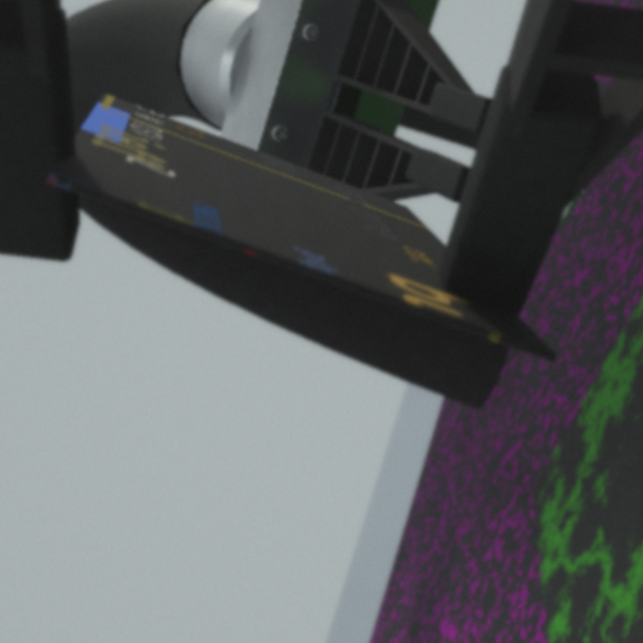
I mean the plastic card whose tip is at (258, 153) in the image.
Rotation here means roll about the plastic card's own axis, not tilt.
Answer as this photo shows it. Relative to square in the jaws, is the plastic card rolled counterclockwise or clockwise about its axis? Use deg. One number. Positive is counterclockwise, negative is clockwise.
-13.9
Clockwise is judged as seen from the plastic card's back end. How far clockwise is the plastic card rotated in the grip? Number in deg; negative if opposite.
13.9
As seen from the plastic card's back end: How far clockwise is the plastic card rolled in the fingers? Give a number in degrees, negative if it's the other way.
13.9
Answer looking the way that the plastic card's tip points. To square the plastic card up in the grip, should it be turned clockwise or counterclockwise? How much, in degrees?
Counterclockwise, 13.9°
